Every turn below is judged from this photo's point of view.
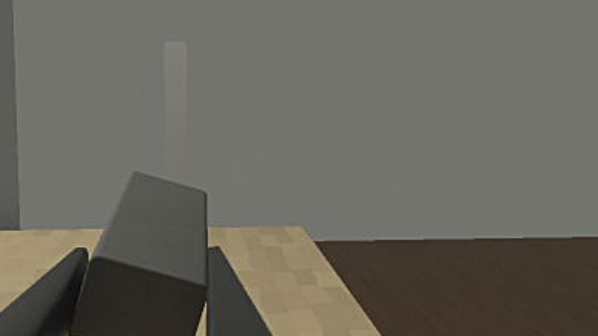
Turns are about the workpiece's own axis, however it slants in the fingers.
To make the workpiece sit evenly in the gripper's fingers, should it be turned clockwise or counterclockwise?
Counterclockwise
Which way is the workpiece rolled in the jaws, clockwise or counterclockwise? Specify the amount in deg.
17 degrees clockwise
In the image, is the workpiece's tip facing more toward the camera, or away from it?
Away
